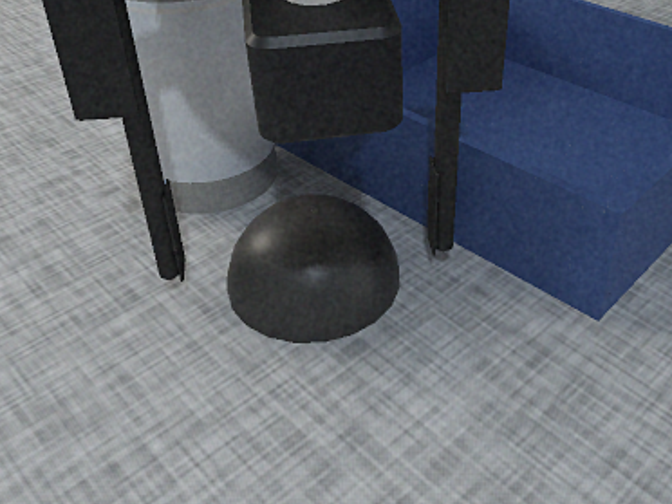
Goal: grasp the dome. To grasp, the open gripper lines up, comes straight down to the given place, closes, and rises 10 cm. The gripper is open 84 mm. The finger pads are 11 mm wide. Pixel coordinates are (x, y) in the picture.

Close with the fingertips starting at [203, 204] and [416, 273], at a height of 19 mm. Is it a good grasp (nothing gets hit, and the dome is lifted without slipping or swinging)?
No
